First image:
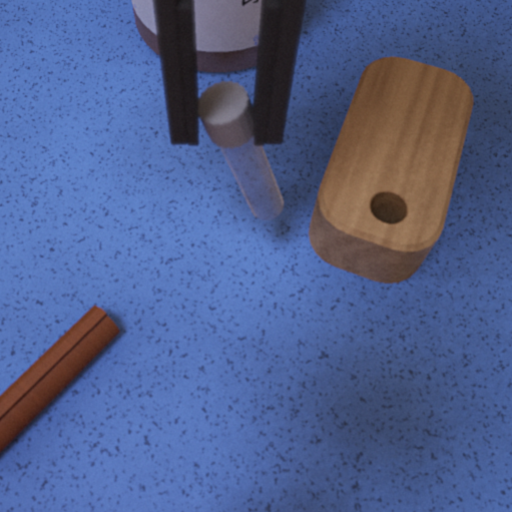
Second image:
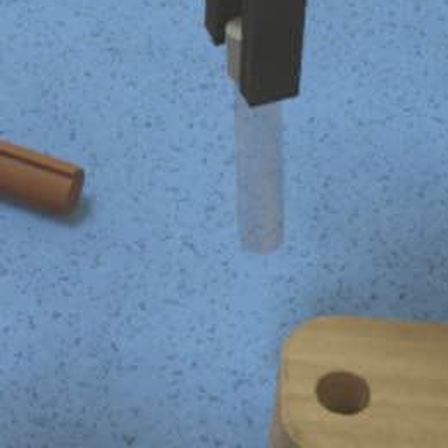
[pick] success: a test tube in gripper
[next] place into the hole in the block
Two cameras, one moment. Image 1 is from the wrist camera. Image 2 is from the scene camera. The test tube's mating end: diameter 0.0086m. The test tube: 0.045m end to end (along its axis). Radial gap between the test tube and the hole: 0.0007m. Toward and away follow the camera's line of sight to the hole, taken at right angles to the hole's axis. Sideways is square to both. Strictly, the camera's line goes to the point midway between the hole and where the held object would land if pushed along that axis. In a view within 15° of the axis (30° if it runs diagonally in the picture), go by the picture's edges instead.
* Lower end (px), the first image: [268, 206]
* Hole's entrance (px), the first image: [389, 206]
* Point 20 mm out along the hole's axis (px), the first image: [408, 166]
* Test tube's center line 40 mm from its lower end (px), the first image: [228, 117]
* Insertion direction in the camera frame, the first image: [0.01, 0.53, 0.85]
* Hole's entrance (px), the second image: [343, 392]
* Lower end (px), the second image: [261, 242]
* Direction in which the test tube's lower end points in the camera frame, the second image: [0.05, 0.87, 0.50]
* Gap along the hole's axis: 5.8 mm
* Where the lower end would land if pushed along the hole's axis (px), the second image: [258, 263]
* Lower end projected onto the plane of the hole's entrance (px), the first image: [266, 217]

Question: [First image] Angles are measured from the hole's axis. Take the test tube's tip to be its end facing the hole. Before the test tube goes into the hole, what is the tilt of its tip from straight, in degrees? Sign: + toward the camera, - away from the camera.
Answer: -6°

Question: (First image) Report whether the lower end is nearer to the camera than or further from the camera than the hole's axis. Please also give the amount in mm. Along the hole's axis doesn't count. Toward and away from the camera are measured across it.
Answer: Nearer, 14.2 mm

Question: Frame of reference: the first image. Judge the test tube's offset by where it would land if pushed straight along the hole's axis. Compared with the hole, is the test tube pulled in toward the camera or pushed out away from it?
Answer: Pulled in

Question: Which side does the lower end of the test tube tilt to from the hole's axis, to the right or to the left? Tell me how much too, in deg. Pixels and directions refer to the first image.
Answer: Right, 14°

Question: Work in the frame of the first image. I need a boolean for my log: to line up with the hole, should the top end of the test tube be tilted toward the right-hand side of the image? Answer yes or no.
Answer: yes

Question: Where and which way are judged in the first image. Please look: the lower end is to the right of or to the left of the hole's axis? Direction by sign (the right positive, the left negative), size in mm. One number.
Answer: -29.8
